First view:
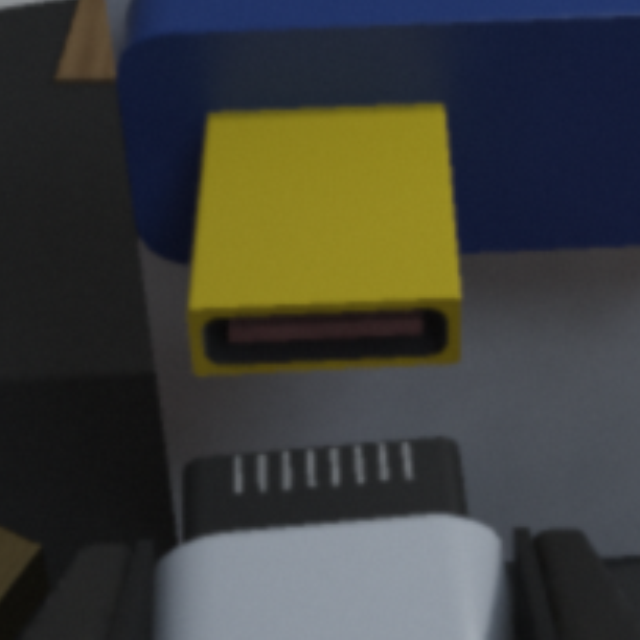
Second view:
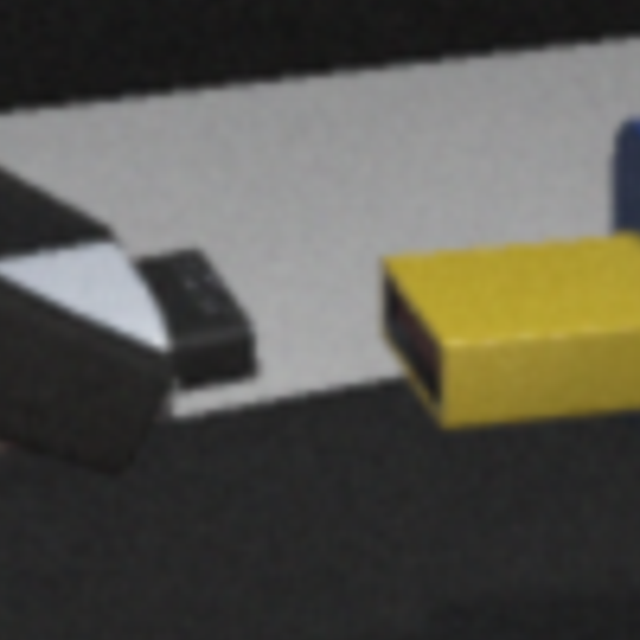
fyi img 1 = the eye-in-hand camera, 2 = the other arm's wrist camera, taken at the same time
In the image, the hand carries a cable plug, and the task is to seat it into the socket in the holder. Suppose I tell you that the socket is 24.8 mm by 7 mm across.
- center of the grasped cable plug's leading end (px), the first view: (322, 467)
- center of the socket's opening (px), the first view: (325, 337)
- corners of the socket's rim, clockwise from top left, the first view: (199, 317), (448, 306), (448, 356), (205, 366)
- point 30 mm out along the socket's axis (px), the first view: (323, 613)
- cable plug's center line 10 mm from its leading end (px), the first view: (328, 574)
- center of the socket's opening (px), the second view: (410, 339)
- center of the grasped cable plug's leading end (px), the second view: (228, 311)
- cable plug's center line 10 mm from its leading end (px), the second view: (134, 328)
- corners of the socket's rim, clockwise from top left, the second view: (383, 269), (440, 350), (440, 414), (383, 329)
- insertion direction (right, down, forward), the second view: [0.99, -0.08, 0.15]
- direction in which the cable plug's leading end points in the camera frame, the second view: [0.97, -0.17, 0.18]
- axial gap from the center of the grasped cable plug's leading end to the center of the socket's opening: 19.5 mm
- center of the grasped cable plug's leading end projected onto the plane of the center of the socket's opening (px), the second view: (410, 294)
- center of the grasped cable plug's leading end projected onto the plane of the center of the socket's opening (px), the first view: (323, 300)
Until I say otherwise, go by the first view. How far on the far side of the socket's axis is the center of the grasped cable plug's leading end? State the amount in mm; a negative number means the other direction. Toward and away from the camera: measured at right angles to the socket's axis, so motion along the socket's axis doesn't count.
-5.1
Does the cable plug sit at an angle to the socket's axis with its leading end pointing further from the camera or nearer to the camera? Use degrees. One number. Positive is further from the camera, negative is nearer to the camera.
-4
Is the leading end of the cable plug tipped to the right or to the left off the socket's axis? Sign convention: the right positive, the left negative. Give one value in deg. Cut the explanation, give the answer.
-4
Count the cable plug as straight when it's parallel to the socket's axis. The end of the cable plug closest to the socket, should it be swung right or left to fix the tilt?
It should be swung right.
